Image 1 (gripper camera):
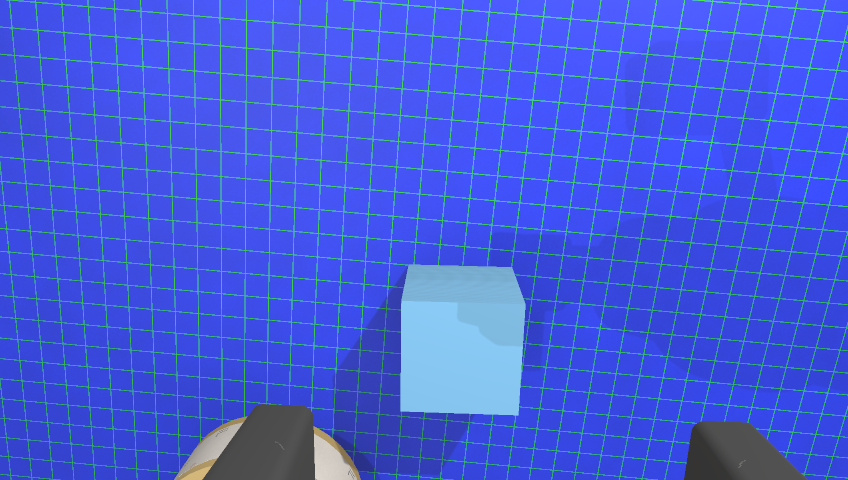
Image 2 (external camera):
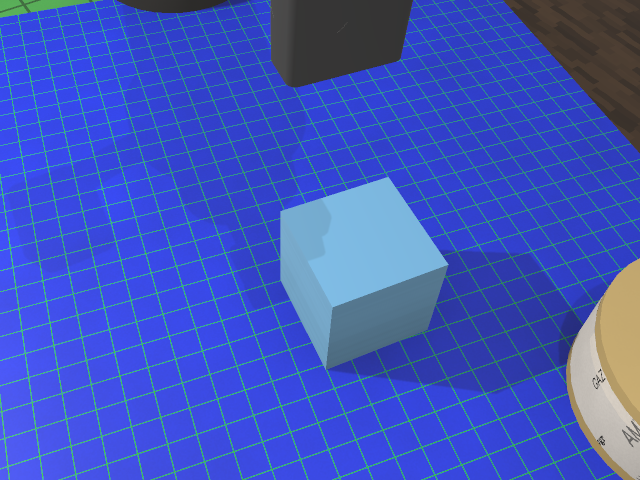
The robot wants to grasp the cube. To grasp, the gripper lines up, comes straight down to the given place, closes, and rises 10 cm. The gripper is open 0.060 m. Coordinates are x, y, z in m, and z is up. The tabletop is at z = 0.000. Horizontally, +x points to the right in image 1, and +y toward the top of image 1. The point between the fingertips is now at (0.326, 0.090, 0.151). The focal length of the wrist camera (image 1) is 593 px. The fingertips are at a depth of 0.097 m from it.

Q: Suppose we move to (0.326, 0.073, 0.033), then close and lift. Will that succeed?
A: Yes.
